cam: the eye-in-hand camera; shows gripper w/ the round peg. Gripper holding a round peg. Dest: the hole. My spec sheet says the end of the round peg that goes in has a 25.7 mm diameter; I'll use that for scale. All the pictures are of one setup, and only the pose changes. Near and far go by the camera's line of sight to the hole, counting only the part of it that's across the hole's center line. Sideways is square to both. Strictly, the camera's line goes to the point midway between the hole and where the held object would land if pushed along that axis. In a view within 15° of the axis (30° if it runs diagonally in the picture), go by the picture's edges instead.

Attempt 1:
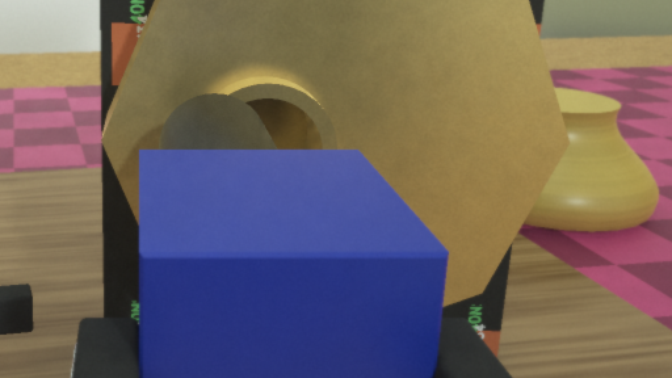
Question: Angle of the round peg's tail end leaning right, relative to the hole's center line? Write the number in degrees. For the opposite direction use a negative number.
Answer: 1
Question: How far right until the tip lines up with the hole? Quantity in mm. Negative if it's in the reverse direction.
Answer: 11.5
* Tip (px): (213, 146)
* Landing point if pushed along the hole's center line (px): (209, 130)
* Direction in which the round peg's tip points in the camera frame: [0.00, -0.26, 0.97]
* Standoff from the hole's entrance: 13.7 mm

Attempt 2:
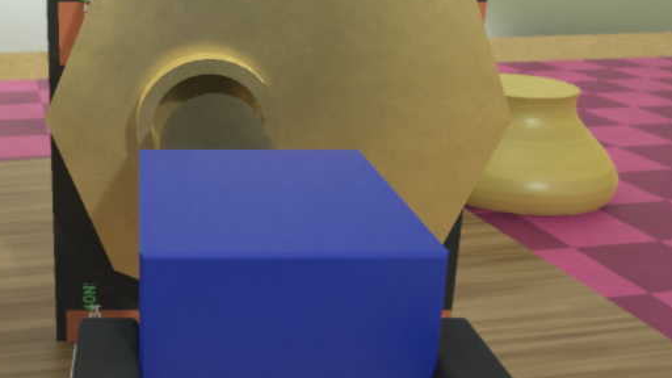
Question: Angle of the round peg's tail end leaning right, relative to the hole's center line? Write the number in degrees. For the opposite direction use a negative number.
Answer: 0
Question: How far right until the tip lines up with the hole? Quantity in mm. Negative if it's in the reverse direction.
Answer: 0.0
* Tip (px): (213, 146)
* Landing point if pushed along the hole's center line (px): (208, 129)
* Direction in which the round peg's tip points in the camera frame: [0.00, -0.26, 0.97]
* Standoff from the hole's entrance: 14.3 mm

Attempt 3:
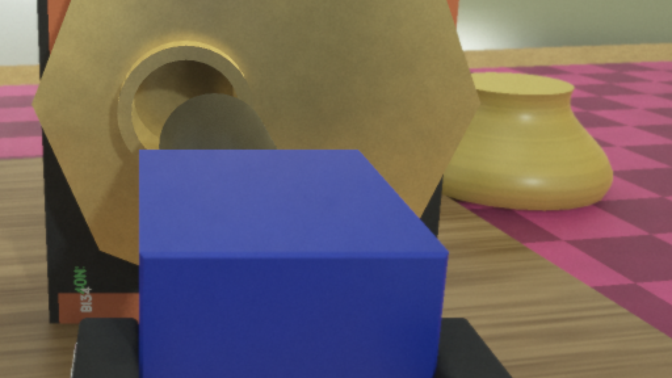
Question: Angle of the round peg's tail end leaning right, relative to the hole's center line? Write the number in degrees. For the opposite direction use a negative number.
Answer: 2
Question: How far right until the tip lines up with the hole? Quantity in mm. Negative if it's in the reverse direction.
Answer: -5.8
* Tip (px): (213, 146)
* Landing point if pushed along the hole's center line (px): (207, 120)
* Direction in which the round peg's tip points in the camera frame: [0.00, -0.26, 0.97]
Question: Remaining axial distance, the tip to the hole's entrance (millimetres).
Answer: Can't tell exactly from nearly end-on: probably 13 to 35 mm. A side view would help.

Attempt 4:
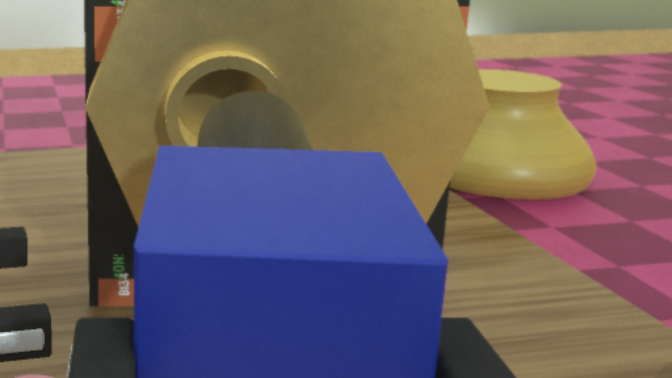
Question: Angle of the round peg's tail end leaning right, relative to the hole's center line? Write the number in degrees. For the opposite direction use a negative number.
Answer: -5
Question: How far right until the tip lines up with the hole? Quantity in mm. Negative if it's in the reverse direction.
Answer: -3.1
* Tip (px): (252, 143)
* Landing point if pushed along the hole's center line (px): (230, 96)
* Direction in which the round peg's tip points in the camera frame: [0.10, -0.27, 0.96]
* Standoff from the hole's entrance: 47.3 mm

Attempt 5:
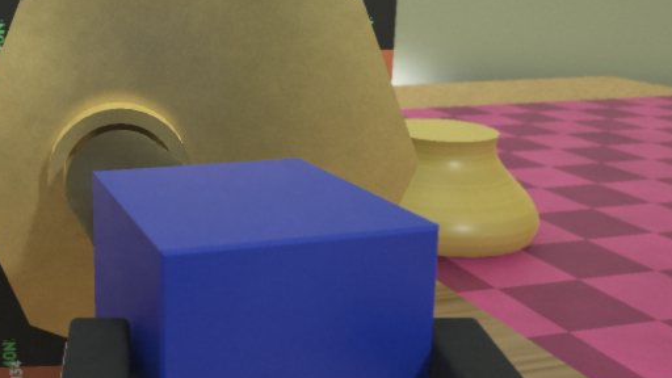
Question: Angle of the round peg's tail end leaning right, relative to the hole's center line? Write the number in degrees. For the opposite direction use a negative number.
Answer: 11
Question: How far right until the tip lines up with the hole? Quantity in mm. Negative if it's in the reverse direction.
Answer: 0.3
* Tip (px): (119, 183)
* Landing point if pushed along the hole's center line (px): (117, 168)
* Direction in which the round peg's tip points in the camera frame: [-0.25, -0.16, 0.96]
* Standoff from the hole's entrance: 13.3 mm
